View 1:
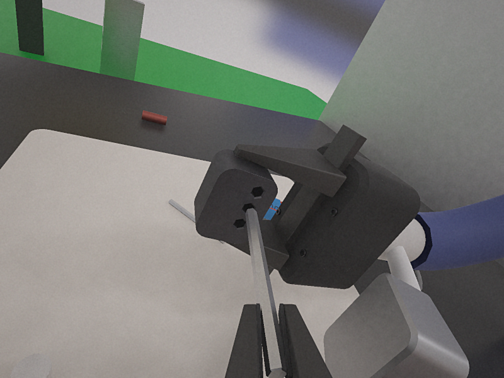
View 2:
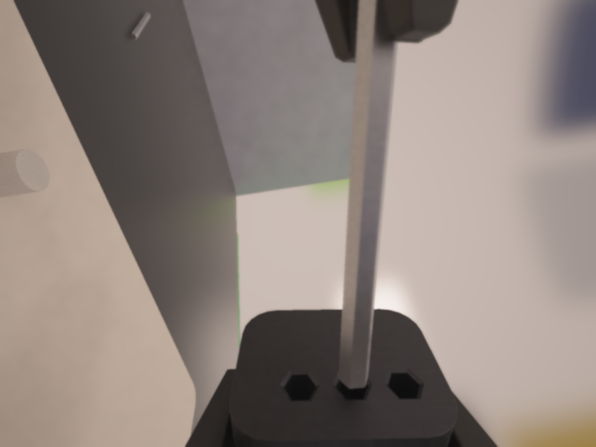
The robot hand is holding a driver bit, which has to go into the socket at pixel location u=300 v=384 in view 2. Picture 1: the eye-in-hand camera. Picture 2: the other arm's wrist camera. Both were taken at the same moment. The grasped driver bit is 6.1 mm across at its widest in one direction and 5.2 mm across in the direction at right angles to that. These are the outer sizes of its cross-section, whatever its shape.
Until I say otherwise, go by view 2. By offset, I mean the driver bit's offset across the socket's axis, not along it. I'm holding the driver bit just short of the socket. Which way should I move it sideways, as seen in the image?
Left.
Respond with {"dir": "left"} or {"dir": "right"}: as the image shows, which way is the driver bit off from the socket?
{"dir": "right"}
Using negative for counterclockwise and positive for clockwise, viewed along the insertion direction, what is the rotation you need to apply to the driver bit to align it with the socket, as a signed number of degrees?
+5.1°
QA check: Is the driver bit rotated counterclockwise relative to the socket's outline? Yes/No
Yes
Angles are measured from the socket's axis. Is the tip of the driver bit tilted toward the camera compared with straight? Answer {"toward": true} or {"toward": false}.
{"toward": true}
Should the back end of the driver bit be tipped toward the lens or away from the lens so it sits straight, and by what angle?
Toward the lens, 8.3°
